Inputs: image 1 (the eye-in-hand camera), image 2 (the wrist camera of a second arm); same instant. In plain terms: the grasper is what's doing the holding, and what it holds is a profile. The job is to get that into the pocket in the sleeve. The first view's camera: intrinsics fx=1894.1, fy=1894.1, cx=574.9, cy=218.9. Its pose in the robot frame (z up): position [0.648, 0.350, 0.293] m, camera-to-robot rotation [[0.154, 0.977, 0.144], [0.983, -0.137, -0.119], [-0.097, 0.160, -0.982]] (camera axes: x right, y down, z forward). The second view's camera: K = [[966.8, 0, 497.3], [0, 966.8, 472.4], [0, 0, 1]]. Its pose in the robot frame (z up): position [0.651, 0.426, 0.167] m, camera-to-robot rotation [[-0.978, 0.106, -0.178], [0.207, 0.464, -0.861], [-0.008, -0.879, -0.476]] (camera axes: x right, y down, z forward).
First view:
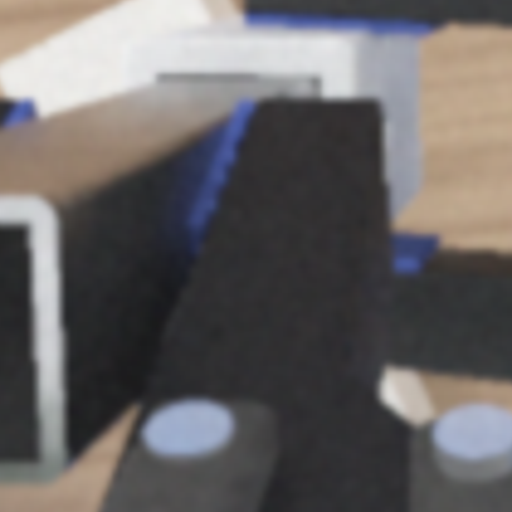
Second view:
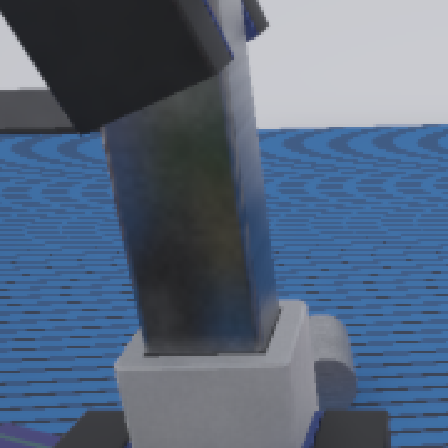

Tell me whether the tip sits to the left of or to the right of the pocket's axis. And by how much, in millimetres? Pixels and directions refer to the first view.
Right, 0.1 mm
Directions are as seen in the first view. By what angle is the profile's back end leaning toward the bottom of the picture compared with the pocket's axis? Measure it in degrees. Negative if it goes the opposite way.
-0.2
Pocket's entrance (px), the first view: (240, 157)
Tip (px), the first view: (240, 158)
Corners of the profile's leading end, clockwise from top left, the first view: (157, 77), (319, 77), (323, 239), (162, 238)
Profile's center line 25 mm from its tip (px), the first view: (173, 196)
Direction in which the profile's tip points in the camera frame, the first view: [0.04, -0.15, 0.99]
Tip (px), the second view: (215, 329)
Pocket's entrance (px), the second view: (216, 331)
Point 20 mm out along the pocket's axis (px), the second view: (191, 178)
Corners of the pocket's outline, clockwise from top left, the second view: (171, 309), (282, 307), (266, 354), (142, 356)
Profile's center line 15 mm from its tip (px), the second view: (197, 217)
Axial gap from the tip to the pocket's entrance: 0.3 mm
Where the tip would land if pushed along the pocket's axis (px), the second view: (215, 331)
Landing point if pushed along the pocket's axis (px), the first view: (241, 158)
